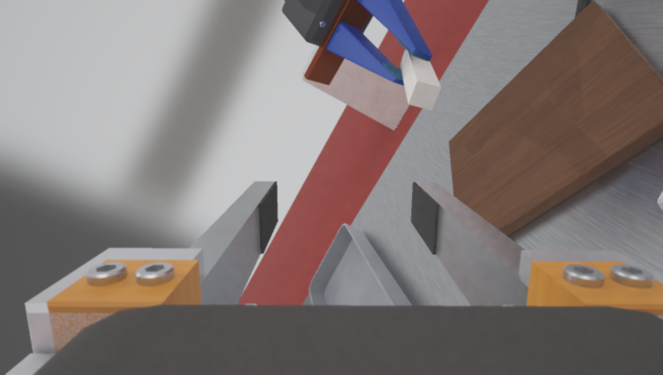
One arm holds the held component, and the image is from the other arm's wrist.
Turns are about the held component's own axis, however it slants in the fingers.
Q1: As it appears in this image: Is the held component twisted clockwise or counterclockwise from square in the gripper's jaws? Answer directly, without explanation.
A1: counterclockwise
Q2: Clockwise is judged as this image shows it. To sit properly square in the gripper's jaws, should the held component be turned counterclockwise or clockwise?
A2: clockwise
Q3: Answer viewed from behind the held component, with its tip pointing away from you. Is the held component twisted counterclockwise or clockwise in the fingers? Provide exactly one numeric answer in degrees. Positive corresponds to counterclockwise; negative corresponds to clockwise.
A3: -16
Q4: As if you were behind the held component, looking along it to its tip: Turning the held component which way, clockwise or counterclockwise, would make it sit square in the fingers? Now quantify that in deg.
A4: counterclockwise, 16°
